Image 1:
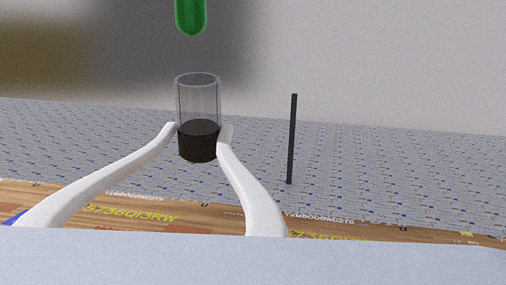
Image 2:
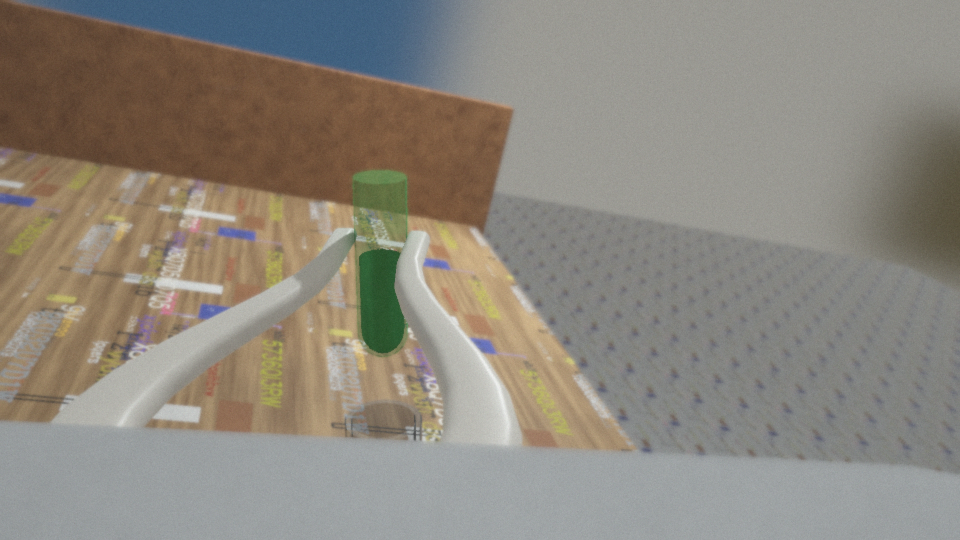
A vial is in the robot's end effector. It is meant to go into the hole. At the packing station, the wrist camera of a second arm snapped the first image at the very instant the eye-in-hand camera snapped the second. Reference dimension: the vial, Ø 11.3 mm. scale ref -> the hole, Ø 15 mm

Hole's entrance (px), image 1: (197, 79)
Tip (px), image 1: (191, 36)
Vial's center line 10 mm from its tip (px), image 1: (190, 8)
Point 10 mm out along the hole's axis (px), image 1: (196, 53)
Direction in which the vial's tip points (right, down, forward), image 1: [-0.01, 0.89, 0.45]
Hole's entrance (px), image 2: (383, 419)
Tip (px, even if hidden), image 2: (383, 353)
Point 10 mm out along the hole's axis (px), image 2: (382, 381)
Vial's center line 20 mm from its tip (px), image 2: (381, 272)
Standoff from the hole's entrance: 16.3 mm
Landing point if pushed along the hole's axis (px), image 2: (384, 416)
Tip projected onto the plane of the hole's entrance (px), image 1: (194, 78)
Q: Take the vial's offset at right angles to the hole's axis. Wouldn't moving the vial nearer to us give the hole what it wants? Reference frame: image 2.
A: Yes
